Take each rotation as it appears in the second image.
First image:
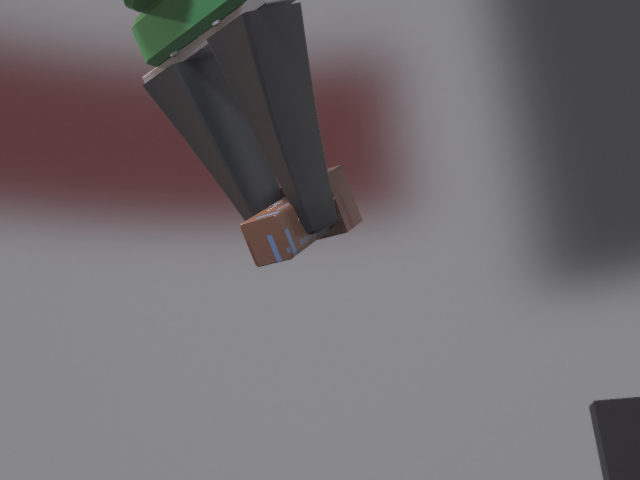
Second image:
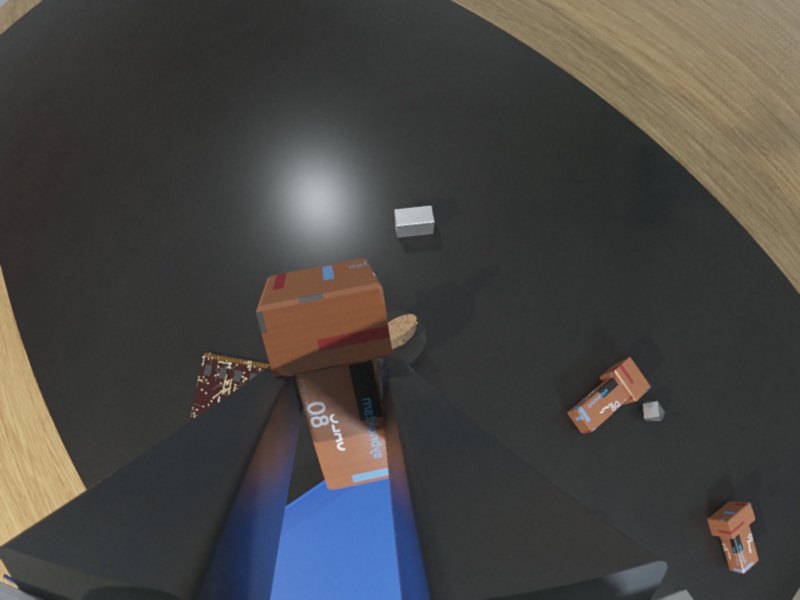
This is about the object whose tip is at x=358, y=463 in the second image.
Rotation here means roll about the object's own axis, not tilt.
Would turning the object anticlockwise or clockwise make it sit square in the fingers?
Clockwise
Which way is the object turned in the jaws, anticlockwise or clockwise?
Anticlockwise
